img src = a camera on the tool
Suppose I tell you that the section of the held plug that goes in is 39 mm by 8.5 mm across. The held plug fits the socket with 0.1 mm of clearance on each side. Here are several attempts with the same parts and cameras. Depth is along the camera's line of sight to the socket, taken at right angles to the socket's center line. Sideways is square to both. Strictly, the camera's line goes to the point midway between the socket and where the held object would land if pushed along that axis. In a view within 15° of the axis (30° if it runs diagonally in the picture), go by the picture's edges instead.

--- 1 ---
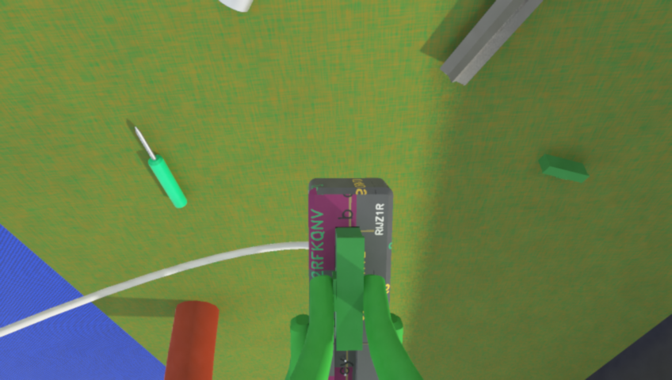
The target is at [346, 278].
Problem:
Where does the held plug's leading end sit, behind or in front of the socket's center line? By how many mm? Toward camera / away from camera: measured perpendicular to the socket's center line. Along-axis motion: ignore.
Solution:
0.0 mm

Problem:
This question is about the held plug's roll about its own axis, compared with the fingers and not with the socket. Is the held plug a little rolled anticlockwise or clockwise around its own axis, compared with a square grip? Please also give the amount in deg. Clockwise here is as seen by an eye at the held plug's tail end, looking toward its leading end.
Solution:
0 degrees

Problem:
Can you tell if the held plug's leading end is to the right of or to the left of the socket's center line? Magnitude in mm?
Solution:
0.0 mm

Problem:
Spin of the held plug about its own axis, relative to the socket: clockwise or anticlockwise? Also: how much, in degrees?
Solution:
0 degrees

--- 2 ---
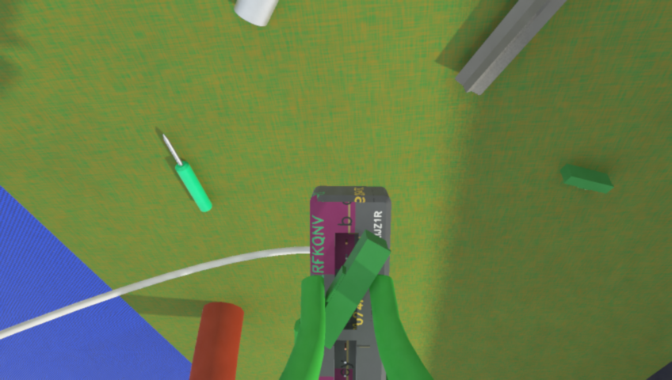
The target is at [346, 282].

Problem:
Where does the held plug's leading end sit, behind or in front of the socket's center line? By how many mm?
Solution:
4.1 mm in front

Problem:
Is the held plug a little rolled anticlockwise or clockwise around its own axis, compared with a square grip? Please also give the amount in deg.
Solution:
29 degrees clockwise

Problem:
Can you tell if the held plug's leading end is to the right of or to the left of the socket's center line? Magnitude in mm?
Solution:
0.8 mm right

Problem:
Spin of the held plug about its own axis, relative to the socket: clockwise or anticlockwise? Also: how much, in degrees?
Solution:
29 degrees clockwise

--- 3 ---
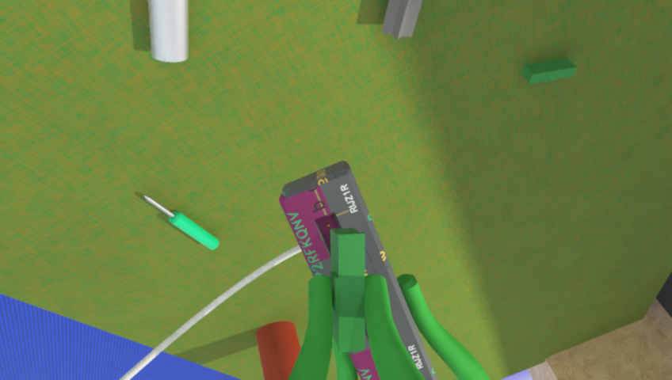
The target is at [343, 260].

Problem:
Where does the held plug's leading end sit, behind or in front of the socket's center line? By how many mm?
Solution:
2.3 mm behind

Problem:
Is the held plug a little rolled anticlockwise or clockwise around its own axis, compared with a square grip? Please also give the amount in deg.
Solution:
0 degrees

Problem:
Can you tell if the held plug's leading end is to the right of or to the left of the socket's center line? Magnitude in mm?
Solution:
1.5 mm left

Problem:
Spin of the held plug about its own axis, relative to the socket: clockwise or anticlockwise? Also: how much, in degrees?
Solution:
23 degrees clockwise

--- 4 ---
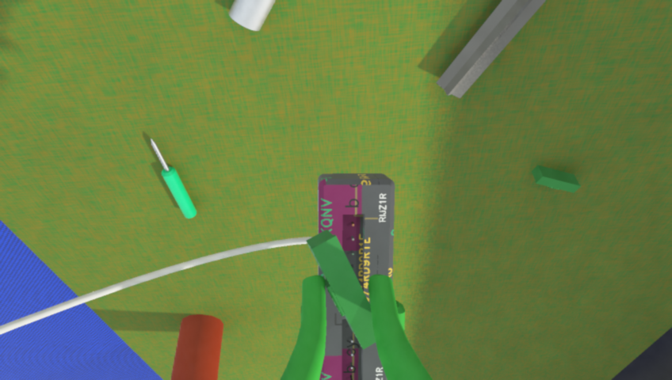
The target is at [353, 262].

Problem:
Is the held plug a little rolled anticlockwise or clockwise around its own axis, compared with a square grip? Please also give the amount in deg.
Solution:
26 degrees anticlockwise

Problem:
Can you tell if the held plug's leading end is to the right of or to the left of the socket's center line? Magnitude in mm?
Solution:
6.7 mm left

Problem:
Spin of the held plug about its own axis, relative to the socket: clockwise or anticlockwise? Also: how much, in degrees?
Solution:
26 degrees anticlockwise

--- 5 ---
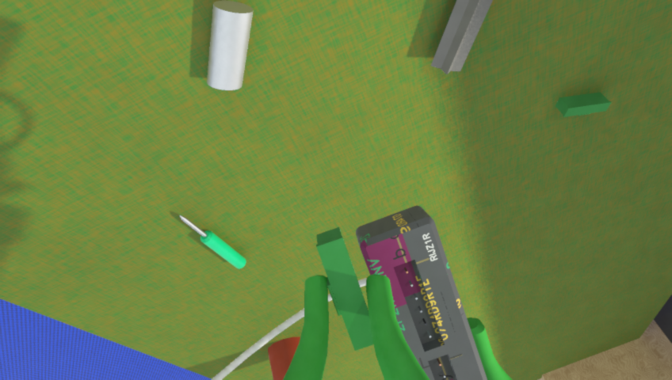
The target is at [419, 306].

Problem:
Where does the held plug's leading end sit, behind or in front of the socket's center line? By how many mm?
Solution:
25.8 mm in front

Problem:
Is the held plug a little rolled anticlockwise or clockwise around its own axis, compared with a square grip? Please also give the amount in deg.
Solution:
19 degrees anticlockwise

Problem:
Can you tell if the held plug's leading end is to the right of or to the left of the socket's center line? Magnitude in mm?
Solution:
23.1 mm left

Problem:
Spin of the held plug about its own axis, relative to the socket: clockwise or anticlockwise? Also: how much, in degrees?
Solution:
2 degrees clockwise

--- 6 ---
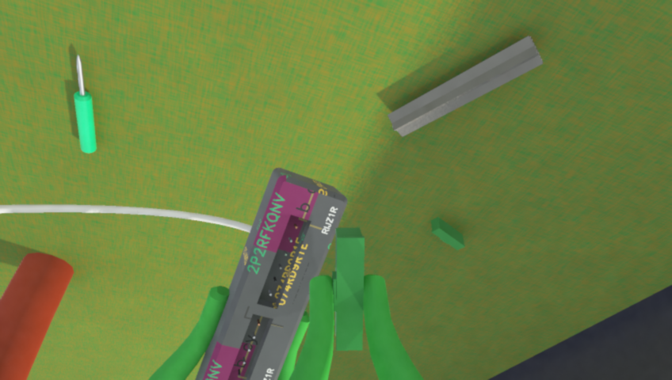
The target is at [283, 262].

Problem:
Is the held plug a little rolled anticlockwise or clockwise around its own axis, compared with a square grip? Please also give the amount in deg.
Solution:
0 degrees

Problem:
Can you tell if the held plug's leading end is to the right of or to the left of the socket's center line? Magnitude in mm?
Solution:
18.5 mm right

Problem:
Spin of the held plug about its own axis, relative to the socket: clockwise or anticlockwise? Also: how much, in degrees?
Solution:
22 degrees anticlockwise

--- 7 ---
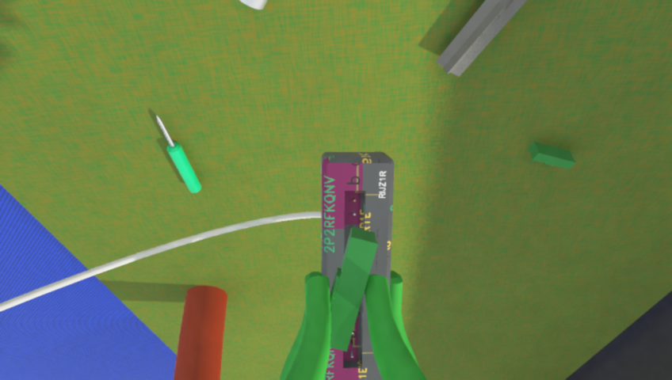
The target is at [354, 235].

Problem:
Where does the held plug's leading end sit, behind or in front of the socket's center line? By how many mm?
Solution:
5.1 mm behind

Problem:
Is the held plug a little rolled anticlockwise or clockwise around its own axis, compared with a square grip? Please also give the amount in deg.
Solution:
14 degrees clockwise

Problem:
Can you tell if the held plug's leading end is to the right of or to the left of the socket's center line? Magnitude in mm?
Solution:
5.9 mm left

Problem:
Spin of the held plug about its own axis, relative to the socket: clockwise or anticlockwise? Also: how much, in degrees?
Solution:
14 degrees clockwise
